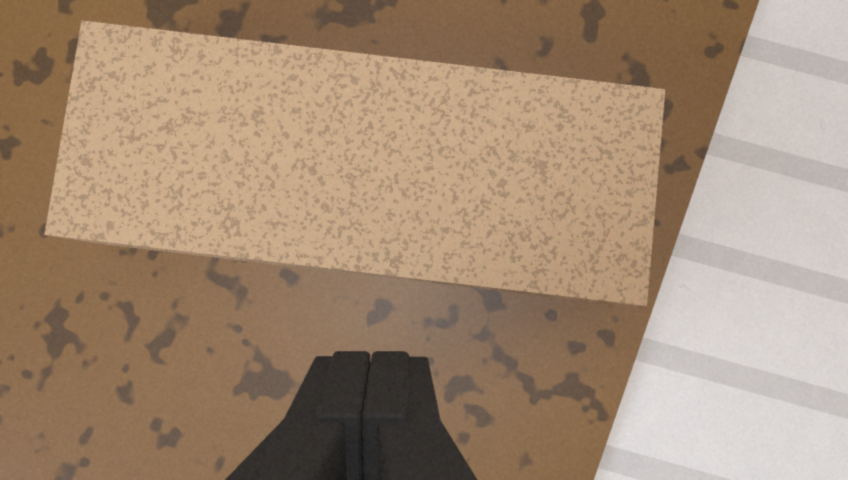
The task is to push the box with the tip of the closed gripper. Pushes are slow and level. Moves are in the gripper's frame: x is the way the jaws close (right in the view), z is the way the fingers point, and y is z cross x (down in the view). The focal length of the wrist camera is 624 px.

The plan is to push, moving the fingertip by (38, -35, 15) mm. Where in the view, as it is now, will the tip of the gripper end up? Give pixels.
(540, 223)

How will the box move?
It slides, and turns counterclockwise by about 20° (seen from above).

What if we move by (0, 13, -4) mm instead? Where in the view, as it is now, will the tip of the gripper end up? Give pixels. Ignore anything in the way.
(371, 452)

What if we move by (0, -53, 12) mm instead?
(371, 146)
